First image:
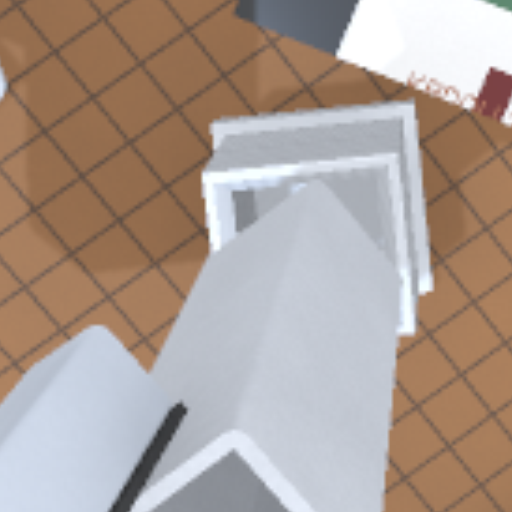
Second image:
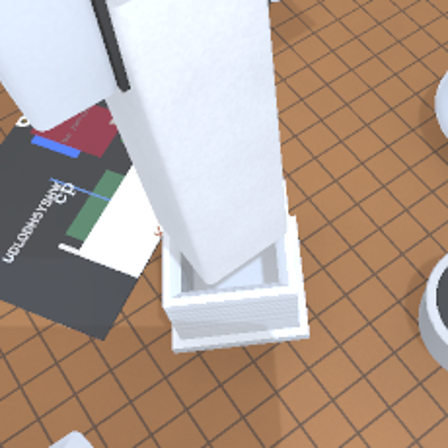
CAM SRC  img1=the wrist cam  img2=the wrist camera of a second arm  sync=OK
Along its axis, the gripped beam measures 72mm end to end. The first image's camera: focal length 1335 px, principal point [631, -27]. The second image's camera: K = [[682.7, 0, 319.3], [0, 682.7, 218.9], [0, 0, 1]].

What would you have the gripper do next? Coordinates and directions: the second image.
Roll the gripped beam 32 deg clockwise, as seen from its back end. Then push it straight in.
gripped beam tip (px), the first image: [305, 272]
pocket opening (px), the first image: [310, 256]
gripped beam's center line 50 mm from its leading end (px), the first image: [253, 451]
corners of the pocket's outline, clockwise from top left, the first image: [229, 195], [375, 180], [389, 314], [245, 331]
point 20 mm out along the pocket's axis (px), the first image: [294, 310]
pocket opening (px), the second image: [226, 239]
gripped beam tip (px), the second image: [222, 224]
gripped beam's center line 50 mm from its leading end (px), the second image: [177, 55]
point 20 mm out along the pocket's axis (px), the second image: [214, 191]
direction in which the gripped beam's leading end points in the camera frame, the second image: [0.00, 0.48, 0.88]
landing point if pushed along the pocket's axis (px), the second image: [226, 239]
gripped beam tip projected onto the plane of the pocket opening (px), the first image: [310, 255]
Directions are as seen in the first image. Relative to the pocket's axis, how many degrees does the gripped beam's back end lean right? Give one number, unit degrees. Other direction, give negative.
0
